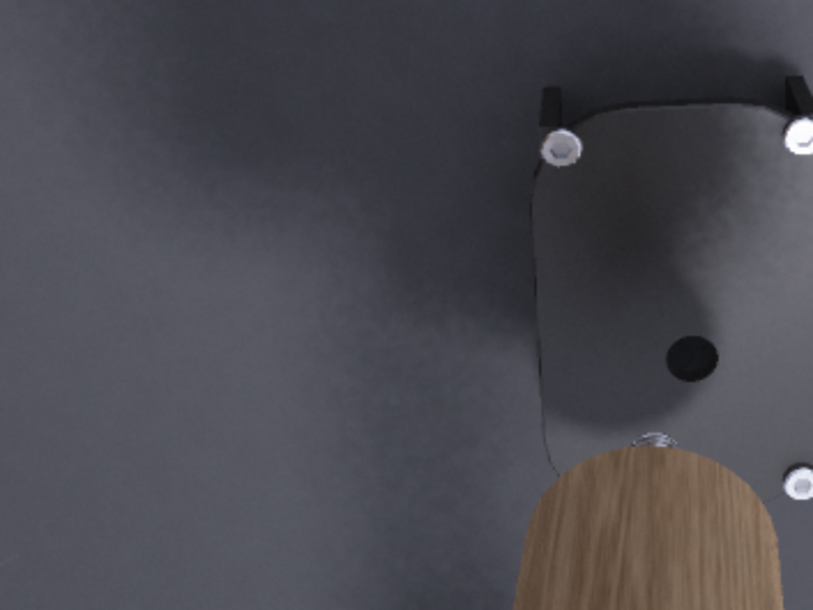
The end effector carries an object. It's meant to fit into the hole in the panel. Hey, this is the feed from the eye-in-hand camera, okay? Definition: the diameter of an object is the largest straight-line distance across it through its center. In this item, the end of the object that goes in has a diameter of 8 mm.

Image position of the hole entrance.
(692, 358)
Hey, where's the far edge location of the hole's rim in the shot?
(694, 381)
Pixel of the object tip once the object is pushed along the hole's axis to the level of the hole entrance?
(648, 363)
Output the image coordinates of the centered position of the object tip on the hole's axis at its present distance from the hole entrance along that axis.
(704, 448)
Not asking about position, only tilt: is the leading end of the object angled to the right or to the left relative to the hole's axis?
Right
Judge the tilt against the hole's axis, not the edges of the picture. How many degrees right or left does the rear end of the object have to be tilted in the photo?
4° right.
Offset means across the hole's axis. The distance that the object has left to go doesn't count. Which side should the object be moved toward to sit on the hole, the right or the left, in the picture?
right
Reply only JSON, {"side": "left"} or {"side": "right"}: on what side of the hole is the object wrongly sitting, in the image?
{"side": "left"}
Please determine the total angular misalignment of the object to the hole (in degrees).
4
